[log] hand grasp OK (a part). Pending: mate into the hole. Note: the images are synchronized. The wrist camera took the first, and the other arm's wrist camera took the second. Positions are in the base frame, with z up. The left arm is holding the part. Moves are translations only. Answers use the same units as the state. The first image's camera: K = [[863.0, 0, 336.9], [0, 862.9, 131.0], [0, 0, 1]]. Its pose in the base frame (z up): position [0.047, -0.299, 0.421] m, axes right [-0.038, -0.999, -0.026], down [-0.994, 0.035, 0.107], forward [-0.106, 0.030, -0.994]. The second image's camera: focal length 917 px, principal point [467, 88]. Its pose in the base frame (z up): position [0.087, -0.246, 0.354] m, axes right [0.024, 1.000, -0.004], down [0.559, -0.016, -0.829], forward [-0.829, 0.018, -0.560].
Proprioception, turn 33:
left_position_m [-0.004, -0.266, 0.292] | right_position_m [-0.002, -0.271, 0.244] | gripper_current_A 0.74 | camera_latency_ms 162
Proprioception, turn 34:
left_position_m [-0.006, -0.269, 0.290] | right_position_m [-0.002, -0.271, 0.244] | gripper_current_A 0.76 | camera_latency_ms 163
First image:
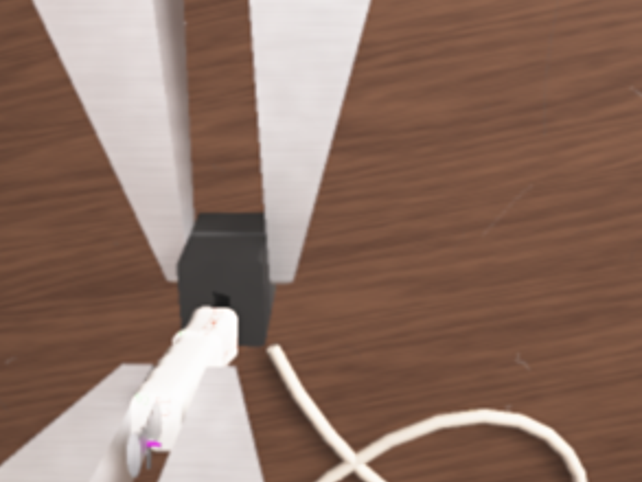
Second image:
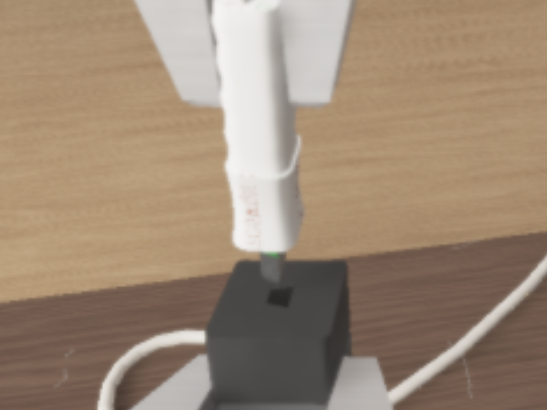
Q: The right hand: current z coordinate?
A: 0.244

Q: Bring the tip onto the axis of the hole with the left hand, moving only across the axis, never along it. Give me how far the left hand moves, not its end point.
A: [0.002, 0.001, 0.000]

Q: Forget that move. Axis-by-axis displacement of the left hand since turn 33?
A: [-0.002, -0.003, -0.002]
